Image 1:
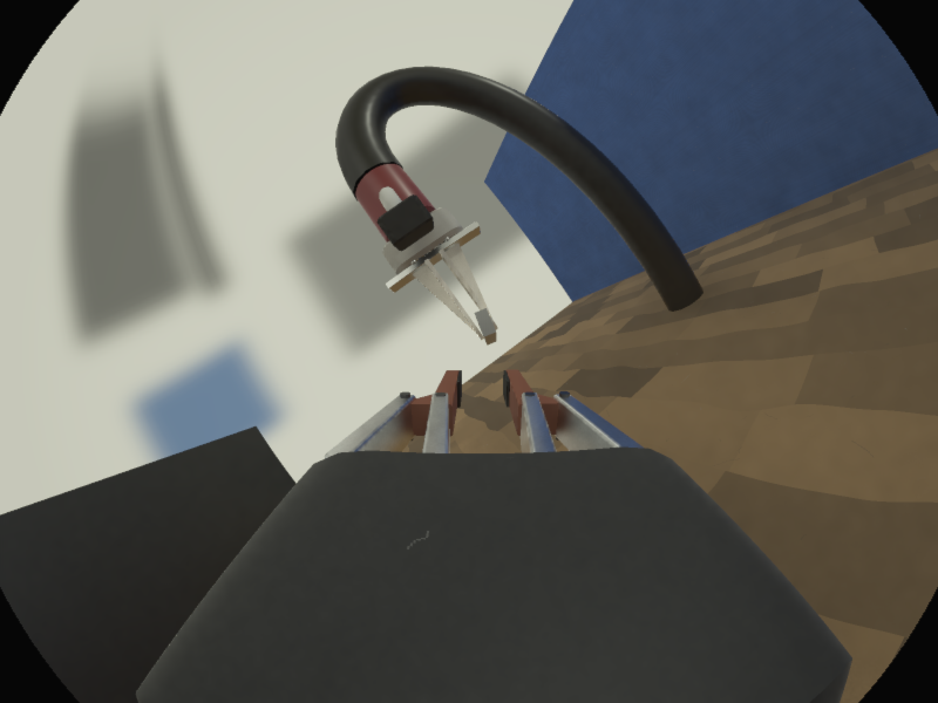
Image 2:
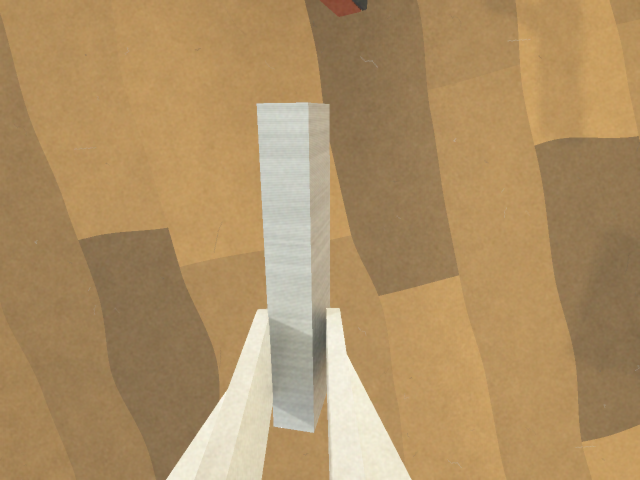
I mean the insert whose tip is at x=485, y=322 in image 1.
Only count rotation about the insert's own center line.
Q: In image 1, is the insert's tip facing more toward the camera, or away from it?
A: toward
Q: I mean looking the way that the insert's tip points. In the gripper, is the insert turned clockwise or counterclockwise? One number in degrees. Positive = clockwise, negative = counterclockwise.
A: -13
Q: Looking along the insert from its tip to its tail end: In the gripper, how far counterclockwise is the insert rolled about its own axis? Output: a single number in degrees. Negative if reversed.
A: -13
